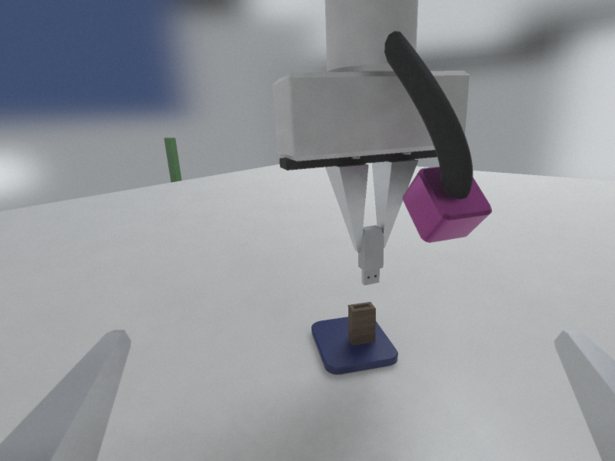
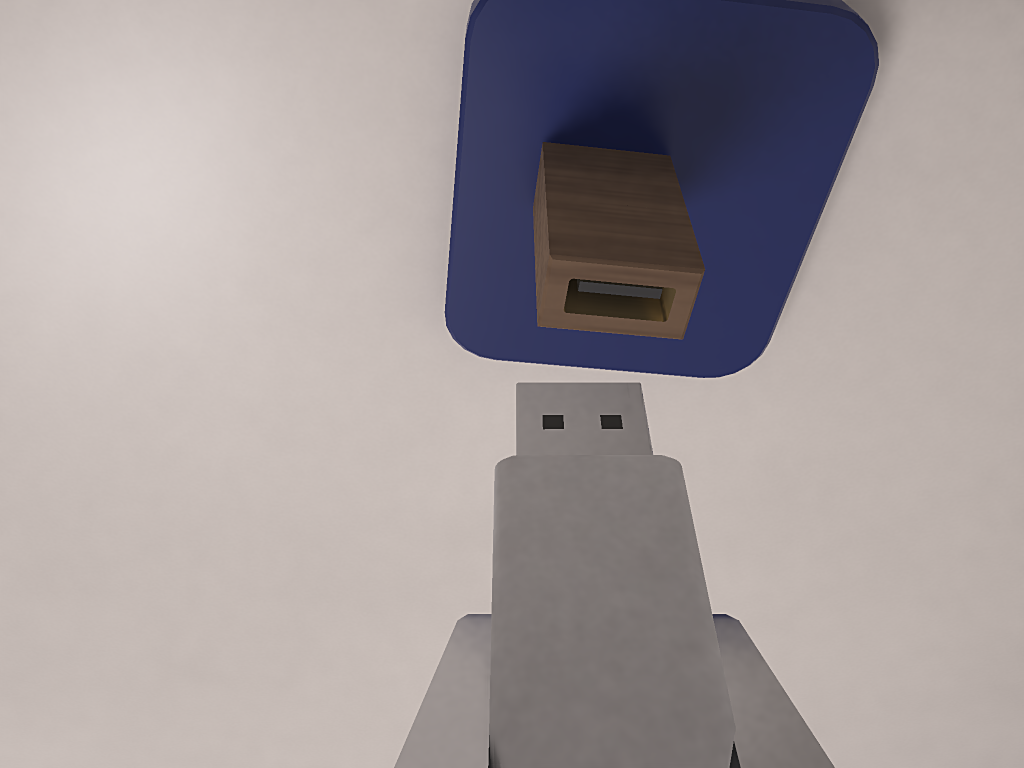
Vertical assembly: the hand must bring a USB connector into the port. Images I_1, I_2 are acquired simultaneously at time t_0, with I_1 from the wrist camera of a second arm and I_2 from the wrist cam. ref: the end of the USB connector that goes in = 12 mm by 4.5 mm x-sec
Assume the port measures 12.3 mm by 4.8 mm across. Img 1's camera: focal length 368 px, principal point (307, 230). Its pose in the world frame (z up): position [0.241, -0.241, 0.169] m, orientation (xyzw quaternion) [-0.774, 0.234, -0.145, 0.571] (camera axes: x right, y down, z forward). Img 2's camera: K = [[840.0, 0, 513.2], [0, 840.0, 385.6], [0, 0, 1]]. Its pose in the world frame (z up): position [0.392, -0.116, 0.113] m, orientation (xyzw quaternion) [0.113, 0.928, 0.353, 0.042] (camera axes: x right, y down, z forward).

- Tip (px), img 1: (370, 282)
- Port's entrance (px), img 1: (361, 306)
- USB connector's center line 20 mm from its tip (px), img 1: (370, 256)
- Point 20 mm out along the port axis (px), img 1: (361, 281)
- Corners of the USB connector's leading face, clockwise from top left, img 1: (361, 283), (376, 280), (379, 282), (364, 285)
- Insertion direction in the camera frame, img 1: [0.04, 0.95, 0.31]
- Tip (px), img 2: (577, 398)
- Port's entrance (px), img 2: (619, 300)
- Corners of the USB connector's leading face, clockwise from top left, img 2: (515, 380), (641, 380), (636, 414), (515, 414)
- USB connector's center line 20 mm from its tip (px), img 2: (592, 567)
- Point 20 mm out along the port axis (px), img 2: (639, 421)
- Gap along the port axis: 18.2 mm
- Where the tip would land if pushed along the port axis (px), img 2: (568, 289)
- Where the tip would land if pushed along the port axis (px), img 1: (370, 305)
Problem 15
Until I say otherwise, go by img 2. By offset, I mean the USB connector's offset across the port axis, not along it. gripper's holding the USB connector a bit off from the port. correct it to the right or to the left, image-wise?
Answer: to the right
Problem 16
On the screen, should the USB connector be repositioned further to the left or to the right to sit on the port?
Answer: It should be repositioned further to the right.
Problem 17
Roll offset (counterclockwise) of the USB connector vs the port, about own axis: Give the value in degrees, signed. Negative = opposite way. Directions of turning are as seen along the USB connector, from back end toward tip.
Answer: +7
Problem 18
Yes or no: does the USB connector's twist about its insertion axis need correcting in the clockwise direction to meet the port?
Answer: Yes
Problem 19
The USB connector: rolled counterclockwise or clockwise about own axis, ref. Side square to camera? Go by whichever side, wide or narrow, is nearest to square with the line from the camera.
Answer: Clockwise
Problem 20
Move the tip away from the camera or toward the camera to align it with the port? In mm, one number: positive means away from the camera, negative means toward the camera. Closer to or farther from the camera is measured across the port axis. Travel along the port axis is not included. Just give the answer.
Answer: +2.5
